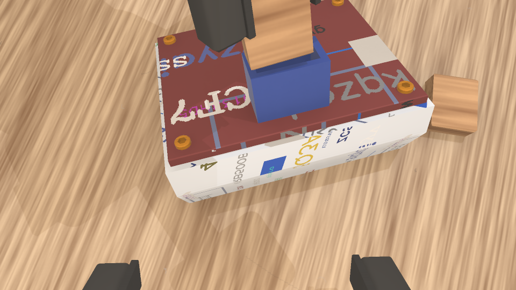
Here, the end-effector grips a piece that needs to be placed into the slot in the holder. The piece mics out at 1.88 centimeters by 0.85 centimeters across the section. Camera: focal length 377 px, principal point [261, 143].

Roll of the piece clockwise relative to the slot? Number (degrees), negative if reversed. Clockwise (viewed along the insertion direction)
-1

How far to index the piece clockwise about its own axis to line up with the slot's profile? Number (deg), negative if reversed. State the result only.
1

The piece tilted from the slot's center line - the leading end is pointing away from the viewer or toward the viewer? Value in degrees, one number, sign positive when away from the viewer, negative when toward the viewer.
-1

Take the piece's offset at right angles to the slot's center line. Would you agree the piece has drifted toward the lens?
Yes

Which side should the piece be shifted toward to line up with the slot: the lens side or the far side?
the far side

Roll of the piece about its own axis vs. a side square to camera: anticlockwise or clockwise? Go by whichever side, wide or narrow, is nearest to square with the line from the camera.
anticlockwise

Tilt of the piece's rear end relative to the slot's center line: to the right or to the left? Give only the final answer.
left

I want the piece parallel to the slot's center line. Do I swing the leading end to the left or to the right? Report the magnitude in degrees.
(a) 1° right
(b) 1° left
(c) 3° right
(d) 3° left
d

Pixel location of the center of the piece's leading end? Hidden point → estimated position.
[278, 55]

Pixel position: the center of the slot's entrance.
[284, 56]

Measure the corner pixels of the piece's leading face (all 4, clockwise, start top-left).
[248, 57], [302, 41], [310, 53], [253, 70]

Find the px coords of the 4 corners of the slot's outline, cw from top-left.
[249, 55], [310, 41], [320, 58], [256, 73]

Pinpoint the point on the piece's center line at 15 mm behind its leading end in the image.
[271, 8]

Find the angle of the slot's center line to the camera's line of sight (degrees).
54°

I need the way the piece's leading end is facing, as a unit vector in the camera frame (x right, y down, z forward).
[0.16, 0.67, 0.72]

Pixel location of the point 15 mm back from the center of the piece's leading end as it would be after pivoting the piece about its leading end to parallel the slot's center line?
[274, 8]

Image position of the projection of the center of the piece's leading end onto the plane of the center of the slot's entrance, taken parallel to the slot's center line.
[279, 64]

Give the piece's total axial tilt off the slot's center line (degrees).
3°
